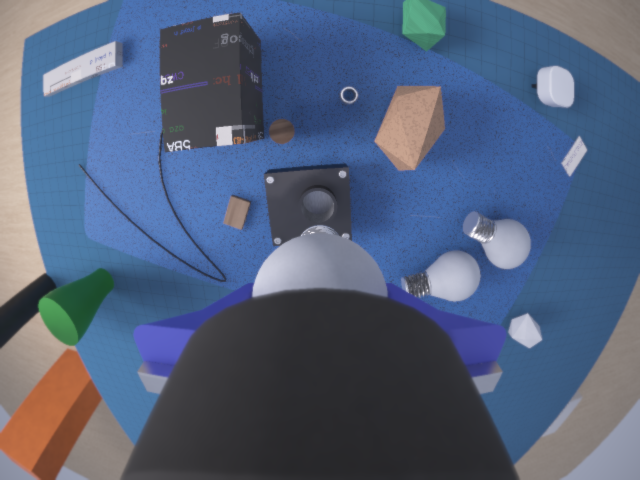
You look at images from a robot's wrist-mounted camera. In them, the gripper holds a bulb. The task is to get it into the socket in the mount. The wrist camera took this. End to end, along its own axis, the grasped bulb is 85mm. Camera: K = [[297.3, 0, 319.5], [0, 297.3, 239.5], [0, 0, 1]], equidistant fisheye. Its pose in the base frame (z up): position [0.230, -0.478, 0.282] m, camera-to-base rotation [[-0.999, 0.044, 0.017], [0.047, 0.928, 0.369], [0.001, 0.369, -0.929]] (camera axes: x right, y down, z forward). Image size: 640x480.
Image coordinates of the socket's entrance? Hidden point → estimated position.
[317, 207]
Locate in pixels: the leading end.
[319, 245]
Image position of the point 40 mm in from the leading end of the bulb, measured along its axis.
[319, 279]
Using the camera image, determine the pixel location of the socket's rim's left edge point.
[301, 206]
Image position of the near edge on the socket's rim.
[317, 191]
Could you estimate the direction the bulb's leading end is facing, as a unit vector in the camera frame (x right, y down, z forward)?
[0.00, -0.36, 0.93]
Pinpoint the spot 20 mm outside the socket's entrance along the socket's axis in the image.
[317, 213]
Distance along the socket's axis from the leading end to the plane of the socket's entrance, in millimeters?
Hard to tell at this size: probably 73 to 99 mm. A closer look would help.
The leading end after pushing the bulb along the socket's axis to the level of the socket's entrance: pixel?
[319, 207]
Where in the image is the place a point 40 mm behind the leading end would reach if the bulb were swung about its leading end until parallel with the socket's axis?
[320, 279]
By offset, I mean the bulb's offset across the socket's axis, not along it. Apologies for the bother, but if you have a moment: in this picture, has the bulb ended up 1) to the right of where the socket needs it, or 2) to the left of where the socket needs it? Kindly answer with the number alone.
1
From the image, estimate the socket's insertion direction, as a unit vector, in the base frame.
[0.00, 0.00, -1.00]
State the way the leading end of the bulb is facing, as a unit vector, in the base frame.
[0.00, 0.00, -1.00]
